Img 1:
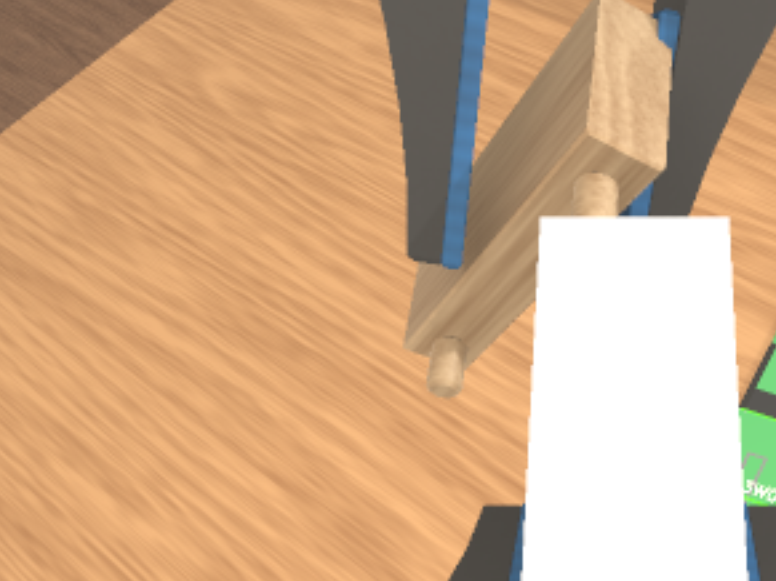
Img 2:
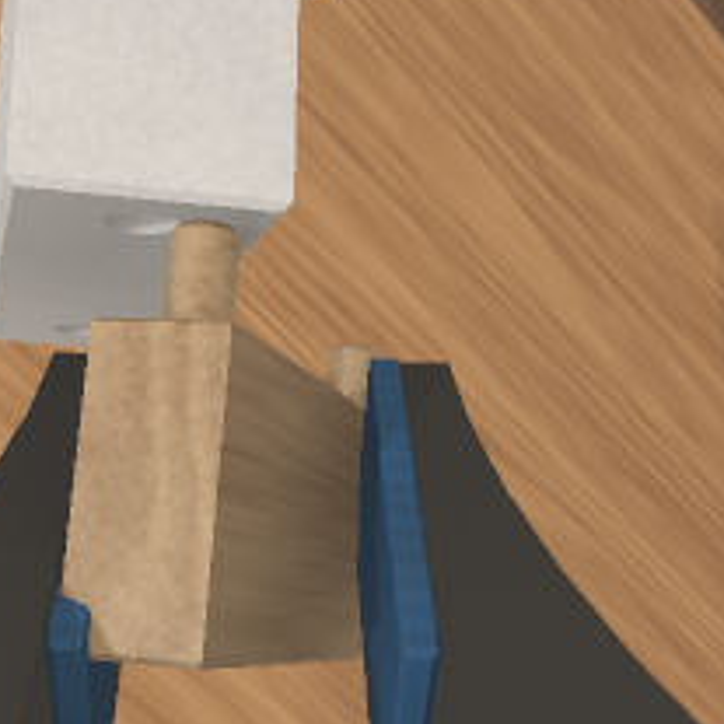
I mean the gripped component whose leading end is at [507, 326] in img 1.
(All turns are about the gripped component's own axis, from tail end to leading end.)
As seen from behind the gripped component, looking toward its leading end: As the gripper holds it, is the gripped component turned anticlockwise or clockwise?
Anticlockwise
